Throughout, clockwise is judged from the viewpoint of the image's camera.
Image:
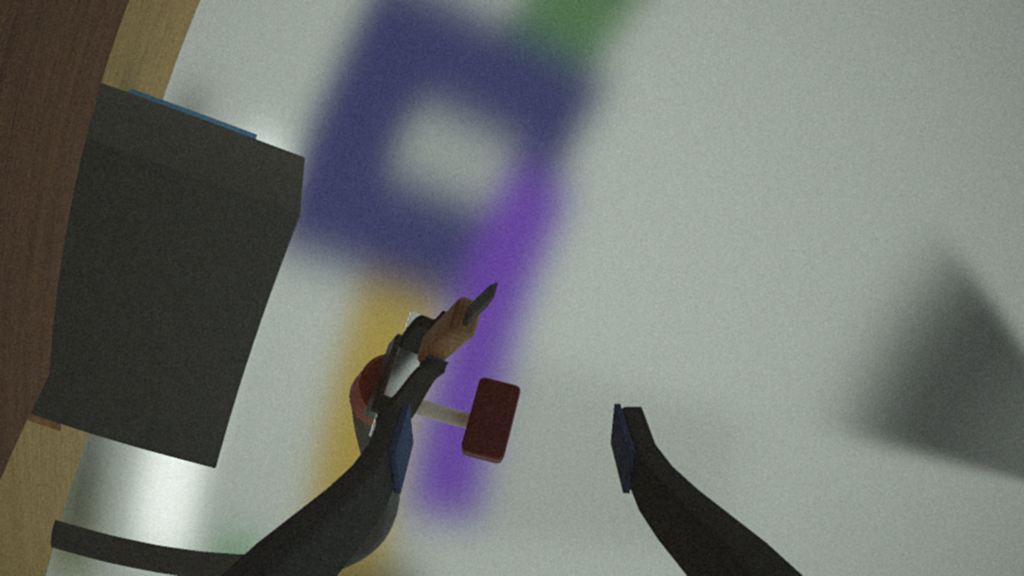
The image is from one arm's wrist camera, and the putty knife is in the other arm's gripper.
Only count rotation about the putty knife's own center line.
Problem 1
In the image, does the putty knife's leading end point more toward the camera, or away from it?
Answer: toward
